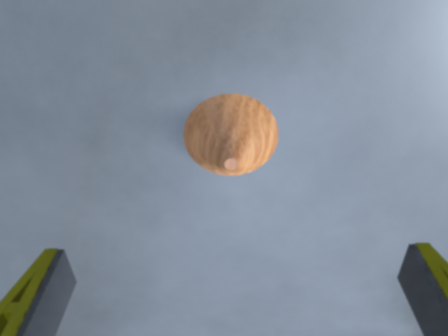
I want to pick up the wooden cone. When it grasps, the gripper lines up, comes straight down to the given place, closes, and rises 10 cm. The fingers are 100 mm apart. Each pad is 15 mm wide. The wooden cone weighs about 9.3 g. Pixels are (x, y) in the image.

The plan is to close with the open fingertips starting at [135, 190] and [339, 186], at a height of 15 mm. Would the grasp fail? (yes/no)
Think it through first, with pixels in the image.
Way in: clear.
Between the pads: nothing. They close 3 mm to the side of it.
Answer: yes
